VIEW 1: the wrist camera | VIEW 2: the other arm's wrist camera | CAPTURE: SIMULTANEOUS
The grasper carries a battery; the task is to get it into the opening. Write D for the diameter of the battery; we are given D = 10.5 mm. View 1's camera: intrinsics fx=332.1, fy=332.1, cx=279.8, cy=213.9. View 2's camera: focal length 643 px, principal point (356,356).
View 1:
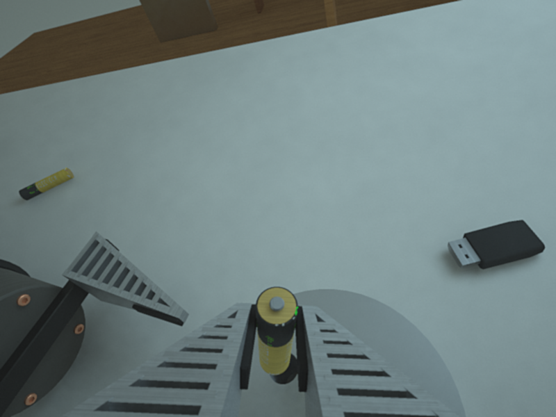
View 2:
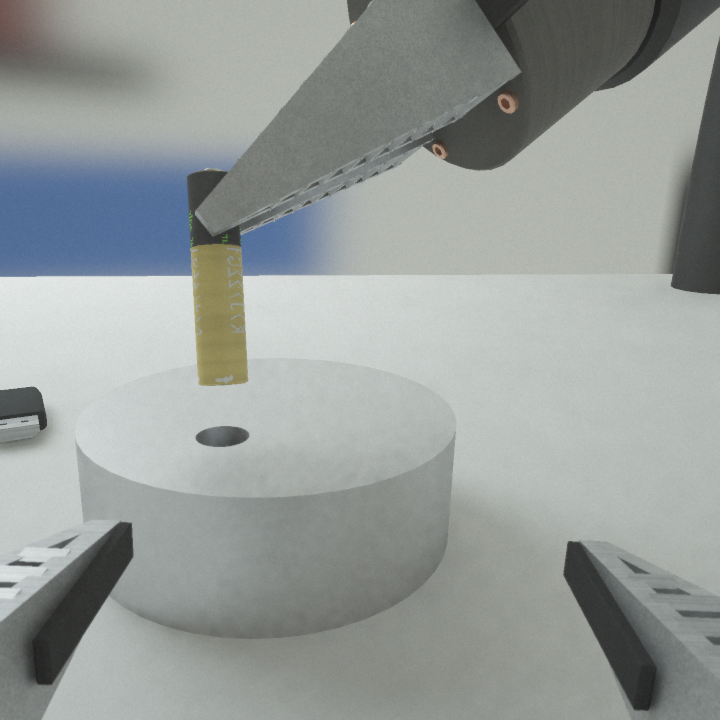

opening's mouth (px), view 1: (283,367)
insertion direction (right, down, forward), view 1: [0.24, 0.63, 0.74]
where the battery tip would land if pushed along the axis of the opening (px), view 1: (282,368)
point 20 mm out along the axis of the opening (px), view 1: (269,350)
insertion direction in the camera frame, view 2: [-0.03, 0.96, 0.27]
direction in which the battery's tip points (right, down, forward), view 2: [0.05, 1.00, 0.02]
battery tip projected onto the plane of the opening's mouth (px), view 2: (225,436)
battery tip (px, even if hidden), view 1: (274,359)
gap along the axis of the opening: 12.0 mm
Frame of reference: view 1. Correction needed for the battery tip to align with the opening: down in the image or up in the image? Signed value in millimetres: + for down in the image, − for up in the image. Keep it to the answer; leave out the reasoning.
-0.5
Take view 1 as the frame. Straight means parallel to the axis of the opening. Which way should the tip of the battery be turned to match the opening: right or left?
Right
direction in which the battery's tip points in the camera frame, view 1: [-0.03, 0.64, 0.77]
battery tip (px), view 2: (223,384)
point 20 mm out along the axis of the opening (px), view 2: (220,347)
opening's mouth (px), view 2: (222,436)
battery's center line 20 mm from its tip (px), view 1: (275,339)
